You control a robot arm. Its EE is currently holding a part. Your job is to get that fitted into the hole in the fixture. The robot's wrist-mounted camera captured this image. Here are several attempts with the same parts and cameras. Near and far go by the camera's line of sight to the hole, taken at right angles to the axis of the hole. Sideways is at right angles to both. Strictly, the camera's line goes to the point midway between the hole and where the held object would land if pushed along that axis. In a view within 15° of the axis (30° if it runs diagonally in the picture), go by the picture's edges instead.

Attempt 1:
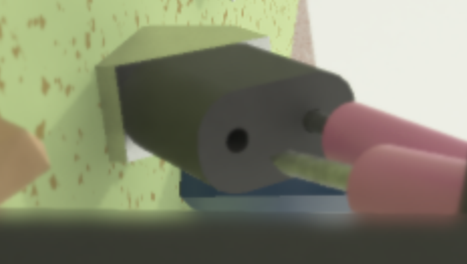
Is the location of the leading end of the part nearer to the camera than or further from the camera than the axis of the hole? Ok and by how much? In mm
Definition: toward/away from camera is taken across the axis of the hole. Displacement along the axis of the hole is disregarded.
1.1 mm further

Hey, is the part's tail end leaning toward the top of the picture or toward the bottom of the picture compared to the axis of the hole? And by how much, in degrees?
5° up

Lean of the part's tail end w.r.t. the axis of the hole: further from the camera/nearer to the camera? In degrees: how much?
8° nearer

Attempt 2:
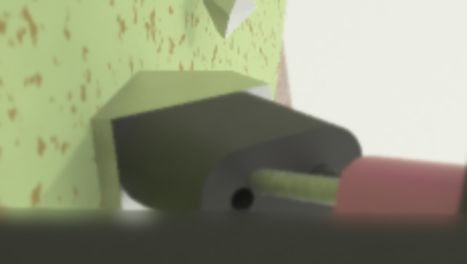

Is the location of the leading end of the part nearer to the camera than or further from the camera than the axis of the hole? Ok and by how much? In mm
2.2 mm nearer

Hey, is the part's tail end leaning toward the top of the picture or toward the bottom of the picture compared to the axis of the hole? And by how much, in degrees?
9° up

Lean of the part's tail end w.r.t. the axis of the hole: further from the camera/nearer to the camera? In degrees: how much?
5° nearer
